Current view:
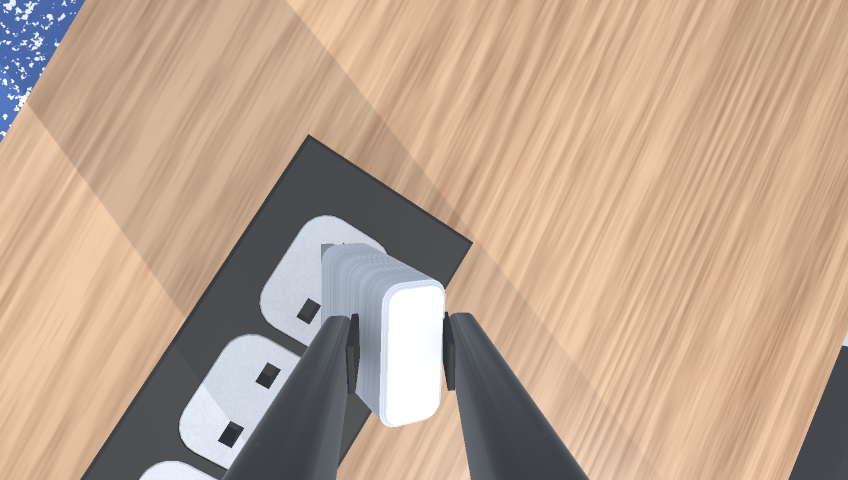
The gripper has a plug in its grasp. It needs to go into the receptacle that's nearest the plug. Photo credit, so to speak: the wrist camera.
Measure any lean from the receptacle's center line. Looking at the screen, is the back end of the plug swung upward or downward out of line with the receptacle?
downward
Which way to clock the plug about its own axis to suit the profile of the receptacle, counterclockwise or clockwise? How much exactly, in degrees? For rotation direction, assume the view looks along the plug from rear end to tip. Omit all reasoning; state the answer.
35 degrees clockwise
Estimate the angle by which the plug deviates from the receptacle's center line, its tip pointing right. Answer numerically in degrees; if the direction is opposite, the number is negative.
-16
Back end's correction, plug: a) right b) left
b
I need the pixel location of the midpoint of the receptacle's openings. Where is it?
[326, 283]
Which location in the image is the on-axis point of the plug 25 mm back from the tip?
[354, 307]
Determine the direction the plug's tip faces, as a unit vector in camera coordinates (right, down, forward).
[-0.48, -0.20, 0.85]
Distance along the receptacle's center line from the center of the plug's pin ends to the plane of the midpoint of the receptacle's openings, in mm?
Hard to tell when looking along the axis: probably 2 to 23 mm. A look from the side would settle it.
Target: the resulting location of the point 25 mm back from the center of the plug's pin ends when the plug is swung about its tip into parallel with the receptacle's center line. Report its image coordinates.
[331, 290]
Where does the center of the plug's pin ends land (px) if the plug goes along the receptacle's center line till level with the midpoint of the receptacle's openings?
[325, 284]
